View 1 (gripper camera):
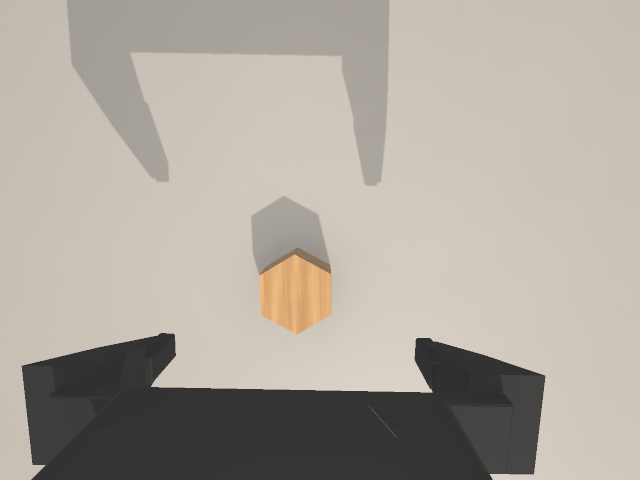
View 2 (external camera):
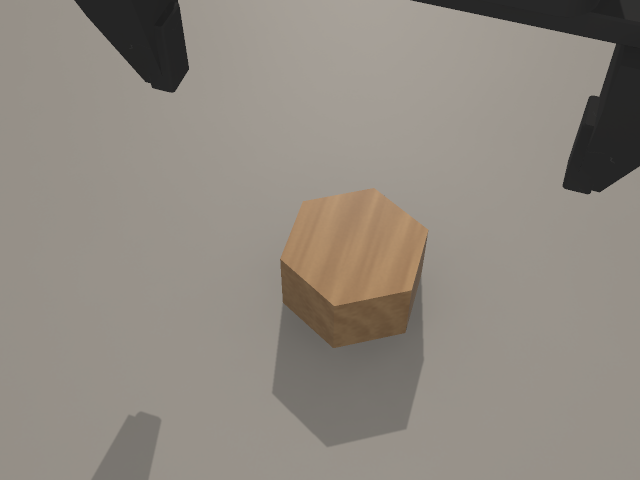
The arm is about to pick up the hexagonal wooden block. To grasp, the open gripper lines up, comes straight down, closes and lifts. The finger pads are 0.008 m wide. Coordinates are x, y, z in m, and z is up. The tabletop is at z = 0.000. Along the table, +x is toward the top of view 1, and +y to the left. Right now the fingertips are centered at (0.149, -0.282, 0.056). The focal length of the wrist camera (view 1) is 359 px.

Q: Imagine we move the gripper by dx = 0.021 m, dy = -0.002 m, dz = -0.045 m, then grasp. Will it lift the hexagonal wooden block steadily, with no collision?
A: Yes.

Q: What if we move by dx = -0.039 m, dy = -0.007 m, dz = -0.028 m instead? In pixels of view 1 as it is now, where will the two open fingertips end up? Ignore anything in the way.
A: (214, 393) and (410, 397)

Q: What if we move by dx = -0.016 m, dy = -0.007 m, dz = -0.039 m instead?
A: (219, 341) and (408, 344)

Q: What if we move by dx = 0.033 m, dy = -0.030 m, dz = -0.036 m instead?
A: (258, 252) and (457, 256)

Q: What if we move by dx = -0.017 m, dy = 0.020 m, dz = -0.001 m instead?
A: (133, 380) and (367, 384)

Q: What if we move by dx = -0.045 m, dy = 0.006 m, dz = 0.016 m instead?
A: (151, 468) and (406, 473)

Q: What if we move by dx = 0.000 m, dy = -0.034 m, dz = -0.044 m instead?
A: (269, 310) and (456, 313)
